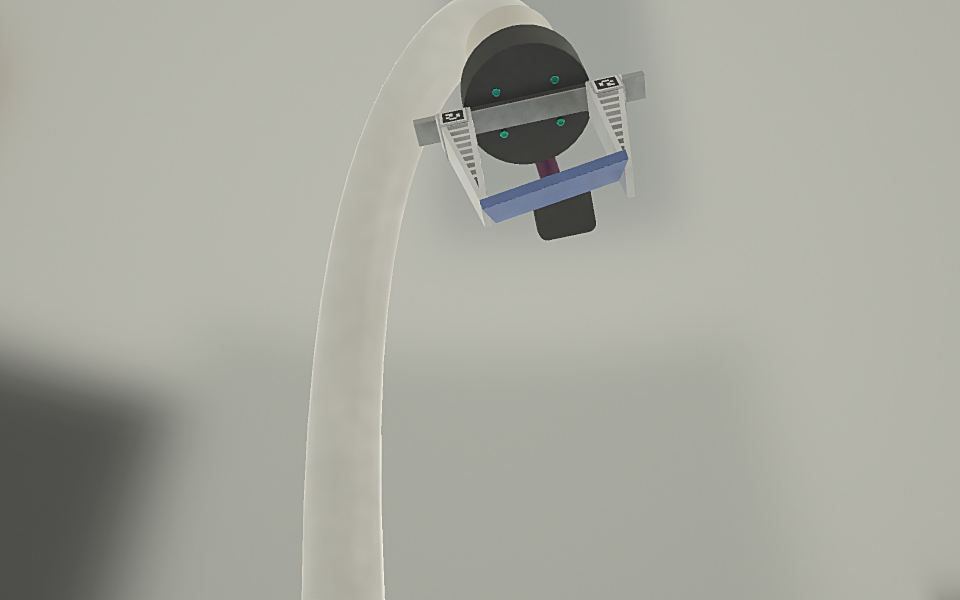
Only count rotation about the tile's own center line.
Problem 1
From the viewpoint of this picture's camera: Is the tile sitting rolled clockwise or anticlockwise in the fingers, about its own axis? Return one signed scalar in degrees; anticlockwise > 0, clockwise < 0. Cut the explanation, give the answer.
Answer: 7
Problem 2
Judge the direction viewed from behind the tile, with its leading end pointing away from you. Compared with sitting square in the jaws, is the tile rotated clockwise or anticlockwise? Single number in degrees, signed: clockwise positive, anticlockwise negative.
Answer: 7
